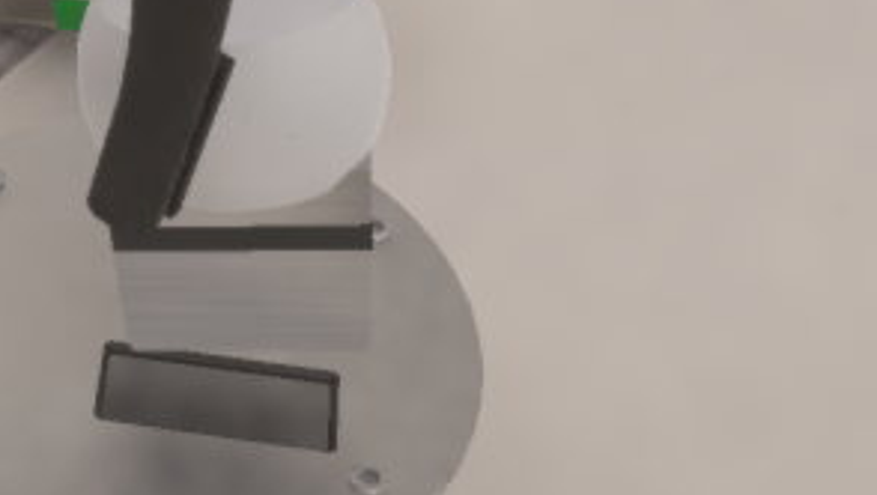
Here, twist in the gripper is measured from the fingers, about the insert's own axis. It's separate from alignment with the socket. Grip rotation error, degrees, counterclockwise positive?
+29°
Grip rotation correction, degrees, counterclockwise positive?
-29°
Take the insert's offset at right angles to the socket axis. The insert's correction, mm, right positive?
-2.3 mm
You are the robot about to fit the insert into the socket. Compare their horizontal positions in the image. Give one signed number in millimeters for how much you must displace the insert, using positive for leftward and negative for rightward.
+2.3 mm
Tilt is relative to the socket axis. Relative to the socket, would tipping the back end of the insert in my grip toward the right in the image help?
Yes
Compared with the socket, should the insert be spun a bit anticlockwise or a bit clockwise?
clockwise
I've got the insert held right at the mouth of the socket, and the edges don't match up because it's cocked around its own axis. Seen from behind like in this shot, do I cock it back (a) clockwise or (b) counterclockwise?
a
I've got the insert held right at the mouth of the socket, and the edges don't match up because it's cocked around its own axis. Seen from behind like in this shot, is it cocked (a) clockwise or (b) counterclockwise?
b
